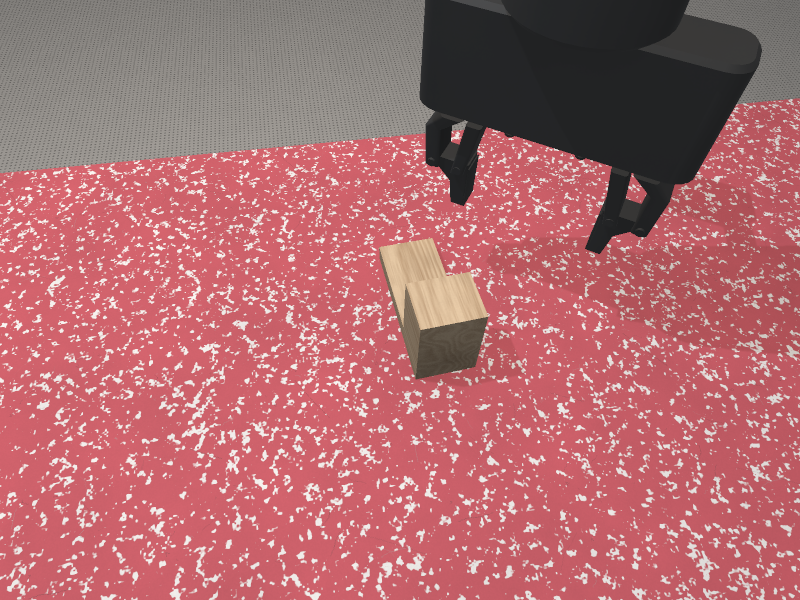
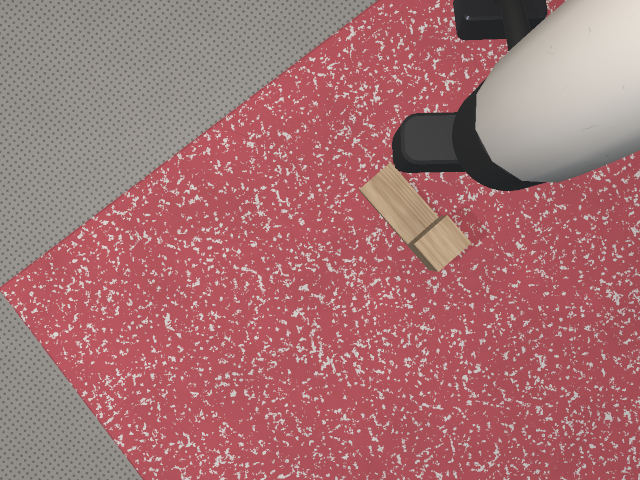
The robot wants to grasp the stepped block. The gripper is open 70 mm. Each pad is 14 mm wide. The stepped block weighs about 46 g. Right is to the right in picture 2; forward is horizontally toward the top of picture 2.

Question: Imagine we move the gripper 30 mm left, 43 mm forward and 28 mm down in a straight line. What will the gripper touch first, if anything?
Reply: Nothing
